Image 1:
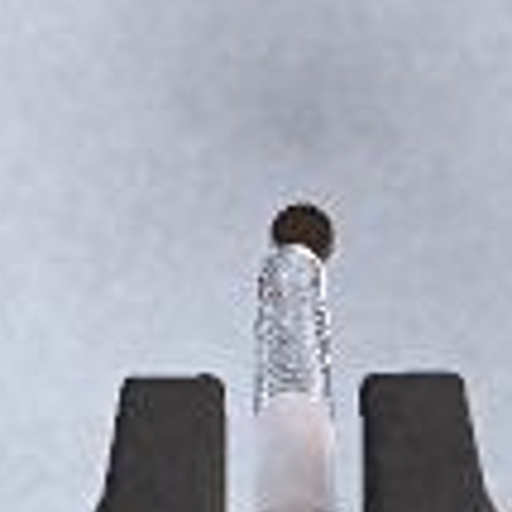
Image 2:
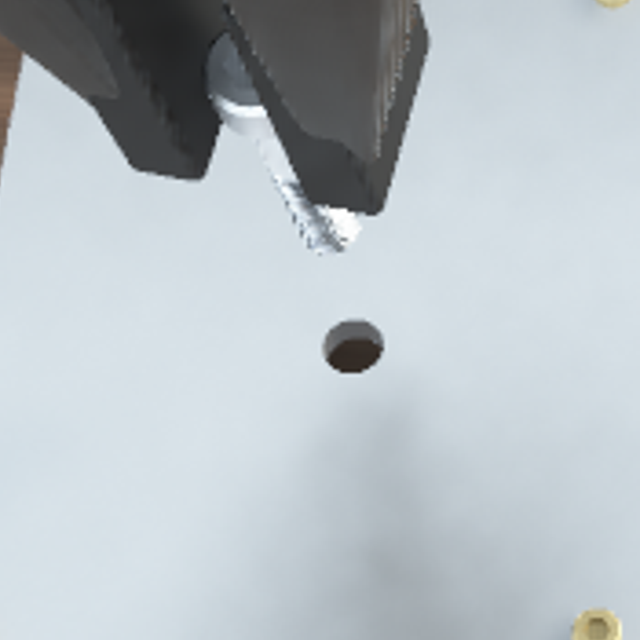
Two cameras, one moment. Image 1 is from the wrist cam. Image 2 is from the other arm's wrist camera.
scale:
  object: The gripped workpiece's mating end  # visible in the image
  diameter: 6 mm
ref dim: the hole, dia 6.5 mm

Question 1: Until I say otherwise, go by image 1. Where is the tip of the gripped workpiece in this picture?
x=291, y=276

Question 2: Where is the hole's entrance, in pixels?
x=302, y=237

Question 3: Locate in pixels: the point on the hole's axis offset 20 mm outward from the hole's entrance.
x=303, y=316

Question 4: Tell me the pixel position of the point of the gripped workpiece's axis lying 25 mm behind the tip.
x=294, y=475

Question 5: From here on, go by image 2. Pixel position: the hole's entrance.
x=353, y=346

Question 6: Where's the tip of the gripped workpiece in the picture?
x=331, y=229

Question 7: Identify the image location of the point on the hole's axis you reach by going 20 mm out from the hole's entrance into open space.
x=331, y=248

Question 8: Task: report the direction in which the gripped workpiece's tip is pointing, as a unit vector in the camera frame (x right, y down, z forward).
[0.03, 0.40, 0.92]

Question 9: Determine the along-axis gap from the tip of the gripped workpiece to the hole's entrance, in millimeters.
18.9 mm

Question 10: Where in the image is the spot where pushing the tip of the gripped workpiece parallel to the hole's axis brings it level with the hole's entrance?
x=351, y=321

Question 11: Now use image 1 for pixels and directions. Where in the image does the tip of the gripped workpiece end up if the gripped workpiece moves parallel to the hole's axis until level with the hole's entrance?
x=291, y=207

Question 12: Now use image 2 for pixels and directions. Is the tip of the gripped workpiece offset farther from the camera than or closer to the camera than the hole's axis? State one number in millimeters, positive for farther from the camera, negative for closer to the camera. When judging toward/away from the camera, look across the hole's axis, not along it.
3.0

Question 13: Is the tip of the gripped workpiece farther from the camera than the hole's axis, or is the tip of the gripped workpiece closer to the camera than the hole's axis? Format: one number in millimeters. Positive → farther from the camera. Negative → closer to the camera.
3.0

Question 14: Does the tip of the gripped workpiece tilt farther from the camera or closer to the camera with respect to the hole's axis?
Farther
